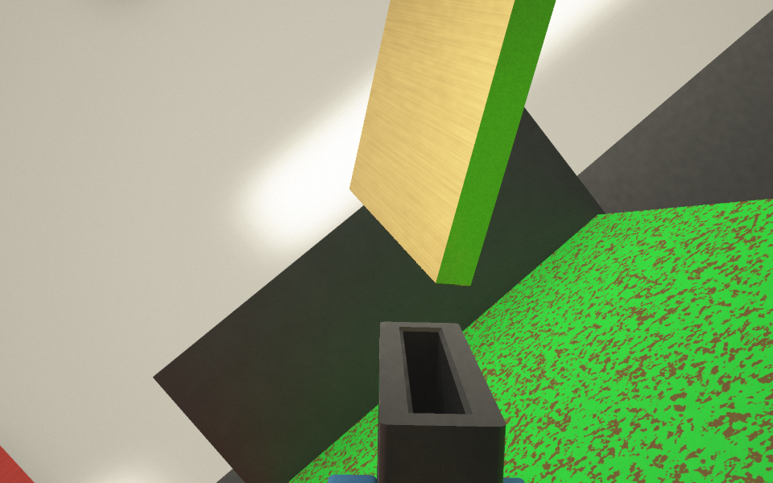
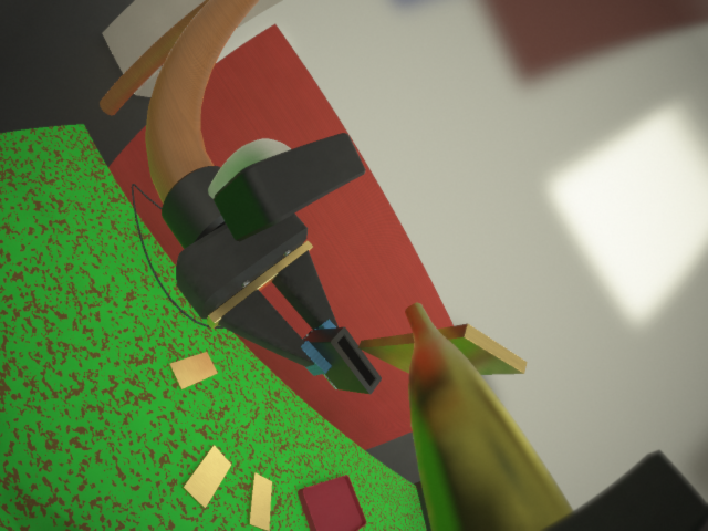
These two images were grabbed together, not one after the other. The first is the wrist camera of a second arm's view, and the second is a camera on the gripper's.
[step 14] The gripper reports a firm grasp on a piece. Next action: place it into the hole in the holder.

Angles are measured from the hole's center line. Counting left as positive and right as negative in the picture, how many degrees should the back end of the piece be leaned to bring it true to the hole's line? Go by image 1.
12.4°

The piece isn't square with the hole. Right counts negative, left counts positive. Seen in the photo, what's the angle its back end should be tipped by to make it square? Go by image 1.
12.4°

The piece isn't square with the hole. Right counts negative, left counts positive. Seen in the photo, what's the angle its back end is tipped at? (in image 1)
-12.4°

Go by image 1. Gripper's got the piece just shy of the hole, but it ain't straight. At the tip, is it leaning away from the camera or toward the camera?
Away

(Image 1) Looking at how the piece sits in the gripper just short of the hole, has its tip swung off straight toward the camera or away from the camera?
Its tip has swung 11.3° away from the camera.

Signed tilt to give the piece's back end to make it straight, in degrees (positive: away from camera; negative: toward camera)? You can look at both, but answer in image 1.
+11.3°

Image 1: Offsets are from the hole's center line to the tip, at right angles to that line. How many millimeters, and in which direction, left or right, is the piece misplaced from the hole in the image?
4.5 mm, left
